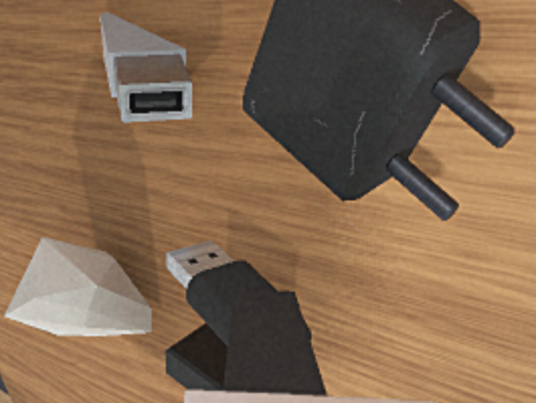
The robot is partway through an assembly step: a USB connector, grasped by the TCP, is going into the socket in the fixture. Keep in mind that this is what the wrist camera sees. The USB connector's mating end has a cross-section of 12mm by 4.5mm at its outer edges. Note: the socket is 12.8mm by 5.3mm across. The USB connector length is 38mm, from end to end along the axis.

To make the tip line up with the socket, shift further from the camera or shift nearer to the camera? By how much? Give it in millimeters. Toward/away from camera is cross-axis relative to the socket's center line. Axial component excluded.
22 mm nearer
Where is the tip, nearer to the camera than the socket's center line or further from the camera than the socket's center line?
further
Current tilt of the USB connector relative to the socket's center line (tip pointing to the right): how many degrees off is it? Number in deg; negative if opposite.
-21
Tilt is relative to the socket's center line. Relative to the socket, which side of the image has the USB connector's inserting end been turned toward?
Left
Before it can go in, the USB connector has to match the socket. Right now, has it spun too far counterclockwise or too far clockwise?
clockwise
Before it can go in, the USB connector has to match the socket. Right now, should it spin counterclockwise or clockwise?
counterclockwise
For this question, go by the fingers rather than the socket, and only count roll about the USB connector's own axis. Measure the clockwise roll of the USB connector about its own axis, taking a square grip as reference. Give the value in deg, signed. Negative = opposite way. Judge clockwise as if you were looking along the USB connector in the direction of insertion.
+5
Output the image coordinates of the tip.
[189, 253]
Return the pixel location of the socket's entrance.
[156, 102]
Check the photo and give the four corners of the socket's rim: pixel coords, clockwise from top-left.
[128, 93], [183, 90], [183, 110], [130, 113]
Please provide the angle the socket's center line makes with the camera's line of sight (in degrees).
28
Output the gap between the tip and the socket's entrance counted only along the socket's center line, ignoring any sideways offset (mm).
30
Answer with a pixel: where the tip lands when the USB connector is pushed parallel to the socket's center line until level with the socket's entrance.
[169, 181]
